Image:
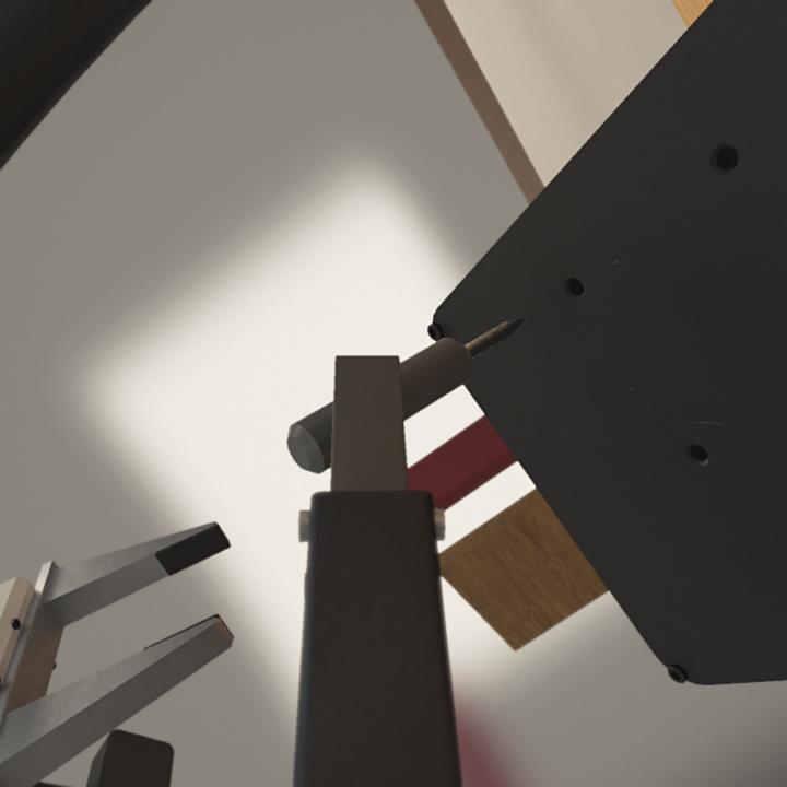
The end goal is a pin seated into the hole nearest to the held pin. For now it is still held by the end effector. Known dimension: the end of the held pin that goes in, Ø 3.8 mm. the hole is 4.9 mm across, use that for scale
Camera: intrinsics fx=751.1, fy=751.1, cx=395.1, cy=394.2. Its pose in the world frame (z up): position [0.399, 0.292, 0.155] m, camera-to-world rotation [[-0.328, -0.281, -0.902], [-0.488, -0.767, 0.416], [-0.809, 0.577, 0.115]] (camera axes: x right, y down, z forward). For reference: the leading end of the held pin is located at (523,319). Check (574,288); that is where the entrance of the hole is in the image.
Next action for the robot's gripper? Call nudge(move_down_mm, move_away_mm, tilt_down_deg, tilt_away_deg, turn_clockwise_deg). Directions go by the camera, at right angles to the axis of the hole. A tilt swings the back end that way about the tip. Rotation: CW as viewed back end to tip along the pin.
nudge(0.0, 0.1, 0, 0, 0)
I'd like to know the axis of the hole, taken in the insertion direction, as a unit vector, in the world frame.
[-0.59, 0.20, -0.79]
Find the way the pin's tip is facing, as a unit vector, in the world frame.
[-0.59, 0.20, -0.78]
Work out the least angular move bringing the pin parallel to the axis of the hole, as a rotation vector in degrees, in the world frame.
[0, 0, 0]
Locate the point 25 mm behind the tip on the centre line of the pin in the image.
(455,359)
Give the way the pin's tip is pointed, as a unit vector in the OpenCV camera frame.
[0.73, -0.44, 0.52]
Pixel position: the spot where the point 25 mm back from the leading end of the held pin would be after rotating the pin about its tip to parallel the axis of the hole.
(455,359)
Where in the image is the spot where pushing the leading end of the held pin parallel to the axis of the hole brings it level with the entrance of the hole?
(574,288)
